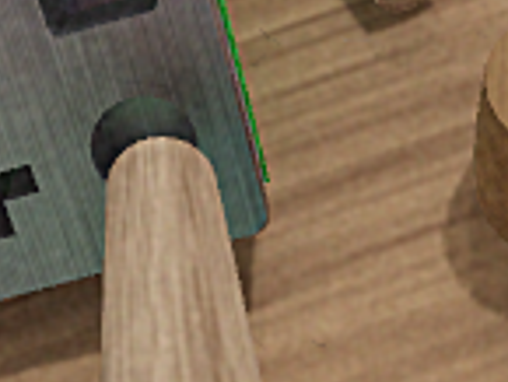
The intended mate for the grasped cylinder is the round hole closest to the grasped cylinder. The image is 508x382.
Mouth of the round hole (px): [144, 147]
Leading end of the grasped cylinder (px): [161, 189]
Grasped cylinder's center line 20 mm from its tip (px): [167, 252]
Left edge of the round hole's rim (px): [90, 143]
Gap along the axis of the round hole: 25 mm
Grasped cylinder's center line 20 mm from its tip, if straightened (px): [158, 252]
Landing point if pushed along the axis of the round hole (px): [165, 130]
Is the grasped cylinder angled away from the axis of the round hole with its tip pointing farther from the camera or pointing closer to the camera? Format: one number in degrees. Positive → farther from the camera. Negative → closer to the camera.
0
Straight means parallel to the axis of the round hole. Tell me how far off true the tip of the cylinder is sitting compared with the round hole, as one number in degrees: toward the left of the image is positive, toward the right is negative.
3°
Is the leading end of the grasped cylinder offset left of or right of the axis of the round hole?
Right
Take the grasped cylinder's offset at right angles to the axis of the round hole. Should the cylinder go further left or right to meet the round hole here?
left
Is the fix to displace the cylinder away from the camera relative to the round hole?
Yes
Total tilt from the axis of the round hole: 3°
